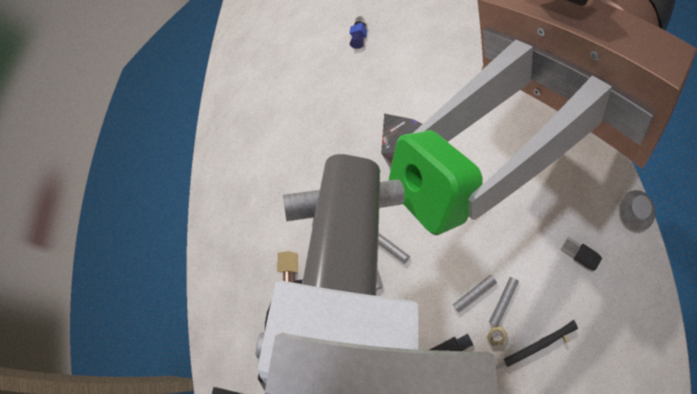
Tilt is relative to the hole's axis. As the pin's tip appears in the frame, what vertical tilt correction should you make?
Tip tilted up

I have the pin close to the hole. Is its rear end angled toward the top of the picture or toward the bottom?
Top

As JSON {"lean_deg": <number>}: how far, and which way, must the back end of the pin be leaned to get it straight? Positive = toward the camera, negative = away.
{"lean_deg": 13}

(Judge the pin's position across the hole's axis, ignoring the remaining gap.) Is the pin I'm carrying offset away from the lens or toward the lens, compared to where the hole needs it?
It's offset toward the lens.

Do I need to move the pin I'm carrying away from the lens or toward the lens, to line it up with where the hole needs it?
I need to move it away from the lens.

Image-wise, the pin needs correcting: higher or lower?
Higher
